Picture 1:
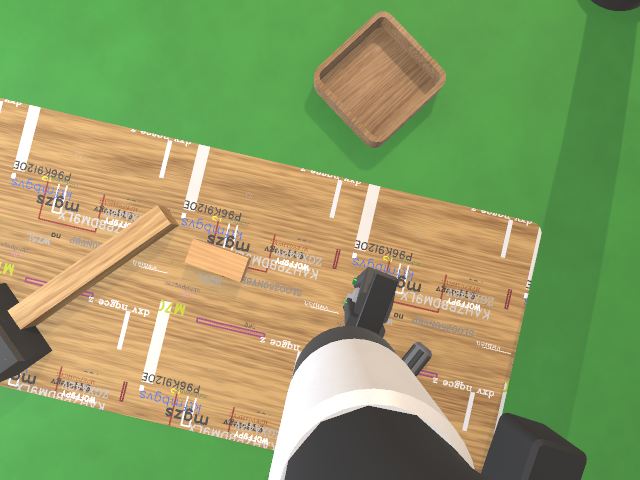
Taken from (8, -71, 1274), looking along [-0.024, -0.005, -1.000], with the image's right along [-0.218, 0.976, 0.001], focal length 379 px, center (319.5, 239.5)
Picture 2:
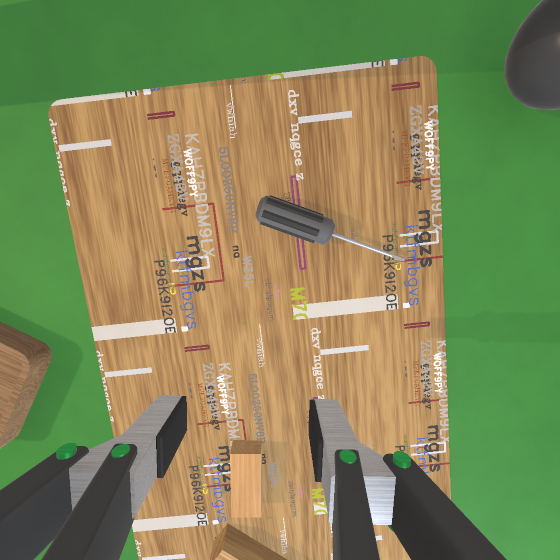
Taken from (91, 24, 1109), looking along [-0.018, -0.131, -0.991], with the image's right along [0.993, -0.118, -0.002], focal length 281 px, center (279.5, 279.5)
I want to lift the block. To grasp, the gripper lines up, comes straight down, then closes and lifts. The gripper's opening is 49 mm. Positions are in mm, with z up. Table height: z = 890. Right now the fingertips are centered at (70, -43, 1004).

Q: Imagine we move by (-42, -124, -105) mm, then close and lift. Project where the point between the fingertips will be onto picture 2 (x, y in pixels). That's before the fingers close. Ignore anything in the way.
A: (232, 480)

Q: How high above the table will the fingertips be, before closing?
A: 9 mm

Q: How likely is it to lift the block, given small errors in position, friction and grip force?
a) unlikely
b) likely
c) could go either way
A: c

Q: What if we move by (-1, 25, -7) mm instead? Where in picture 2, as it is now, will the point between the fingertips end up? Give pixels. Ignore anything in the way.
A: (240, 348)

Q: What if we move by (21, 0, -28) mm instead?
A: (295, 375)
